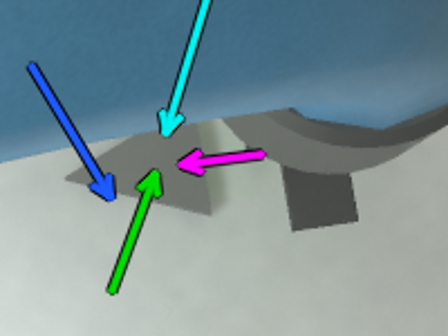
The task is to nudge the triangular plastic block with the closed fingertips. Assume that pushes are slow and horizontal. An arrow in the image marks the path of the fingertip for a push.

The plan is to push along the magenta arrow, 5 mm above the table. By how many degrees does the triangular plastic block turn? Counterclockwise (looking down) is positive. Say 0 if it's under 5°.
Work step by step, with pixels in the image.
The push goes from (261, 154) to (181, 164).
In the image, it goes mostly left.
The center of mass is at (156, 165).
The push's line passes through the center of mass.
Pushing left, through the center of mass, slides it with almost no turn.
Answer: 0
